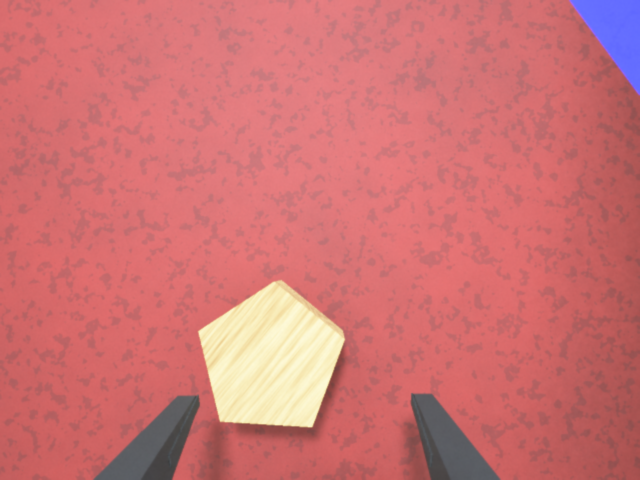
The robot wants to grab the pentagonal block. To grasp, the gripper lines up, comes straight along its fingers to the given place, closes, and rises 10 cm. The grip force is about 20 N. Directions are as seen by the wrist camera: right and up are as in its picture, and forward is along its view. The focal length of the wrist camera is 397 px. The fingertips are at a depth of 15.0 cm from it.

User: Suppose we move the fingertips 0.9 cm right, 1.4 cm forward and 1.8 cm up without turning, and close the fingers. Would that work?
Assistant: No.

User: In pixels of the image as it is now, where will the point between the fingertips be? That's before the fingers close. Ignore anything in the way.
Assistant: (327, 342)

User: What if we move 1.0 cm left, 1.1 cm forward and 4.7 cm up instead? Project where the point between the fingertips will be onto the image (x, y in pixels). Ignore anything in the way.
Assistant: (281, 273)

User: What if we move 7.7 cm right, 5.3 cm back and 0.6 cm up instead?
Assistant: (611, 463)
